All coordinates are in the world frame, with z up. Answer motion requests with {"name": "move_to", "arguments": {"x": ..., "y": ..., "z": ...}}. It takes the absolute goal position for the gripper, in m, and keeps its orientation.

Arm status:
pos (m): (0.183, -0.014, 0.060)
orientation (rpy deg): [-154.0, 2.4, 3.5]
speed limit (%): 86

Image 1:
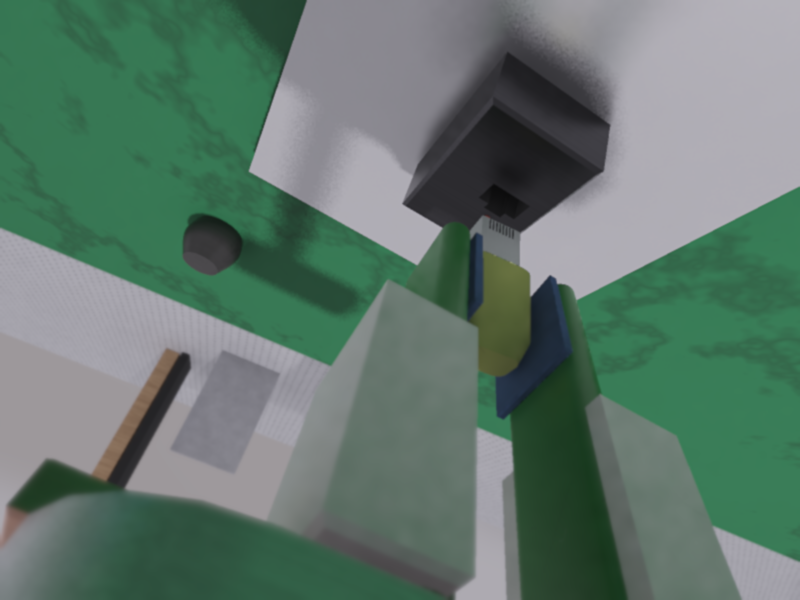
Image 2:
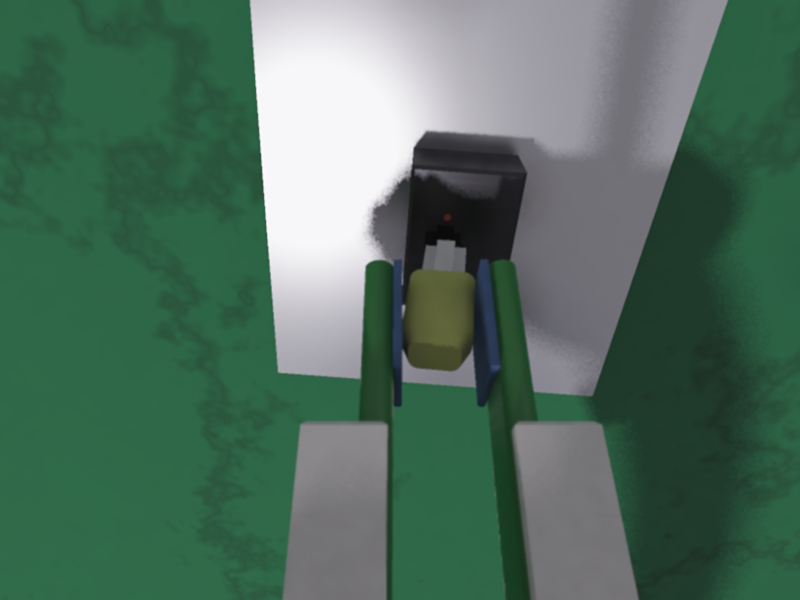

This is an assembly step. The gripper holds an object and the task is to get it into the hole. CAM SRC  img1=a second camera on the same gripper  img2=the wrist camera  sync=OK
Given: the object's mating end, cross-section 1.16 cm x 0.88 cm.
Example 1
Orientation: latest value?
[-154.0, 2.4, 3.5]

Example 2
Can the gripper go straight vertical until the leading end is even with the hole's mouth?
{"name": "move_to", "arguments": {"x": 0.183, "y": -0.014, "z": 0.050}}
